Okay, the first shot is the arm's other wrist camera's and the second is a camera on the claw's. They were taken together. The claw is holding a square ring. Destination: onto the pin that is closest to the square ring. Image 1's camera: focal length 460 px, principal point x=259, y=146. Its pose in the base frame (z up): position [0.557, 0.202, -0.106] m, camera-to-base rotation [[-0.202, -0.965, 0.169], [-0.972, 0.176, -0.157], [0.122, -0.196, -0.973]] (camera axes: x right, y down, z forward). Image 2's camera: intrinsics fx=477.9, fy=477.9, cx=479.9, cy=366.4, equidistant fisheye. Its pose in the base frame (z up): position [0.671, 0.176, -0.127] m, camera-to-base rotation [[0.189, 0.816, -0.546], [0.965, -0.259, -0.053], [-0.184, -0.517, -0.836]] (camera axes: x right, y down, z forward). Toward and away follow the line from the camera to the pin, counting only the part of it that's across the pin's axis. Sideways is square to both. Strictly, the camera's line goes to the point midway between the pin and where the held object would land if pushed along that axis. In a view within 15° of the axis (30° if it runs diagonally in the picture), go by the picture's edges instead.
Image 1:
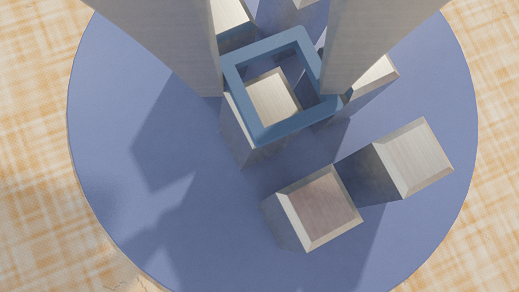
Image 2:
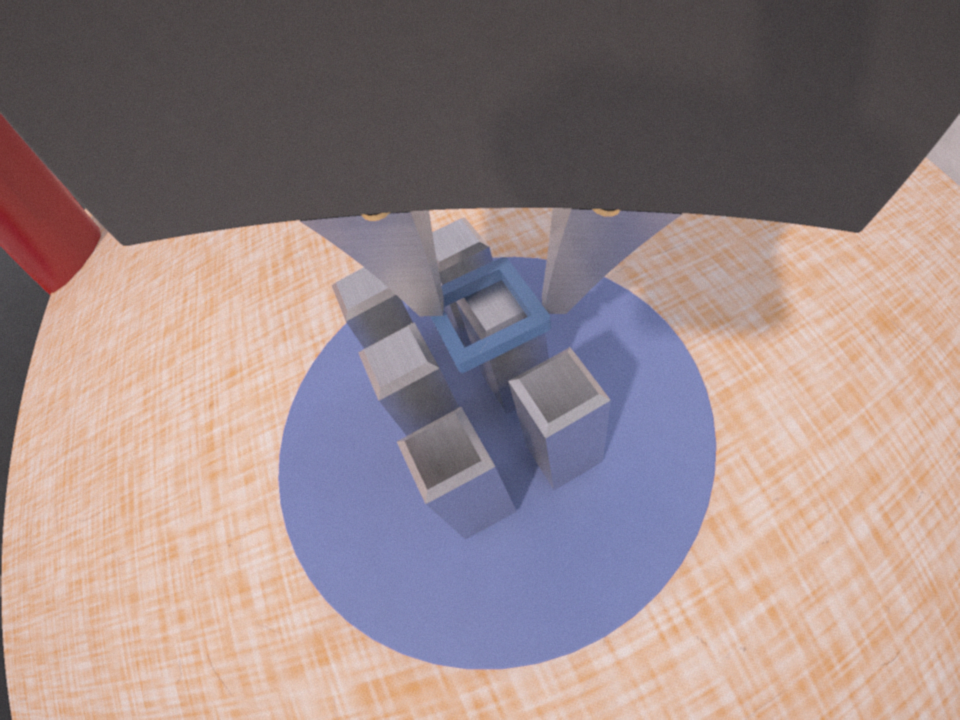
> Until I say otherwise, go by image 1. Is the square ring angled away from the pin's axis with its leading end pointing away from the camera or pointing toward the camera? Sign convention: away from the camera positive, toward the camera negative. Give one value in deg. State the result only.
0

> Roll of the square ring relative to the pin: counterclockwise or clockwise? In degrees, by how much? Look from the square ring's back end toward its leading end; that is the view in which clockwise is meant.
Clockwise, 2°

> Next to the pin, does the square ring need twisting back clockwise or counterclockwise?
counterclockwise

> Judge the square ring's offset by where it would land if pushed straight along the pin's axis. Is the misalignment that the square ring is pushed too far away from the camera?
Yes

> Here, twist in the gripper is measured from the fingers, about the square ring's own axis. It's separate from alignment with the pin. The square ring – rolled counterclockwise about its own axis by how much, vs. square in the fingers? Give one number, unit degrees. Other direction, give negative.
+25
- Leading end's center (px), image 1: x=278, y=88
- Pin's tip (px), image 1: x=267, y=104
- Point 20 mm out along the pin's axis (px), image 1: x=279, y=79
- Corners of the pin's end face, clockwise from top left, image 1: x=233, y=93, x=277, y=72, x=301, y=116, x=256, y=137
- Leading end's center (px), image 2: x=486, y=316
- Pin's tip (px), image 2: x=497, y=301
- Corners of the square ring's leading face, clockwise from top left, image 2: x=424, y=305, x=507, y=266, x=553, y=329, x=460, y=375
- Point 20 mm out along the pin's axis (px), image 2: x=483, y=248
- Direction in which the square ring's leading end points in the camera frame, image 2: [0.18, 0.52, 0.84]
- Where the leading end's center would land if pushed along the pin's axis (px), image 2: x=486, y=316
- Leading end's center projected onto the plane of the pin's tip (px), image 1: x=278, y=88
